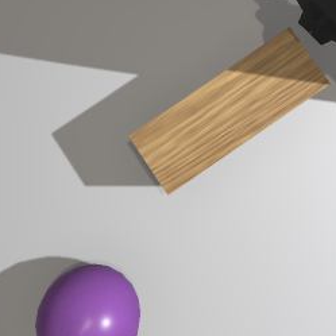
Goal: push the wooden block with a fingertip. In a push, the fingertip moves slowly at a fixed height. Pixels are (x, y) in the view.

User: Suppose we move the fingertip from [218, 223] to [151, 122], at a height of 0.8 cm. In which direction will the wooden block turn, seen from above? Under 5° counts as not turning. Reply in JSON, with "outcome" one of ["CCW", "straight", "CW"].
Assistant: {"outcome": "CW"}

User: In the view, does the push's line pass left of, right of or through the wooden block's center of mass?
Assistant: Left of it

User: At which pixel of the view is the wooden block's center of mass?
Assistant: [227, 113]
